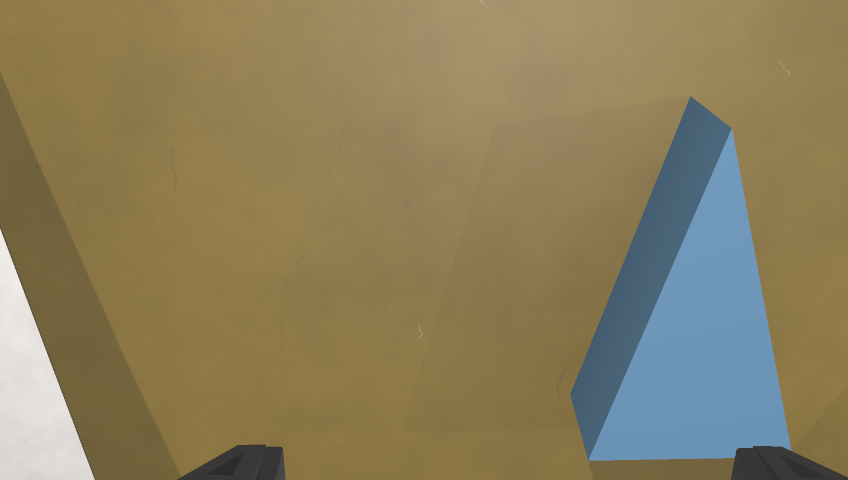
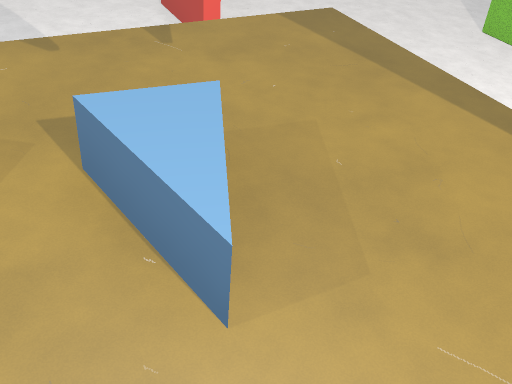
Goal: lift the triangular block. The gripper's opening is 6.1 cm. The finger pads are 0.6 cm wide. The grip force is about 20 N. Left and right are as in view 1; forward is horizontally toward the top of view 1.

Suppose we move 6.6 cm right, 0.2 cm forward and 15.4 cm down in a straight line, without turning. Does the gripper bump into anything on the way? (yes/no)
no
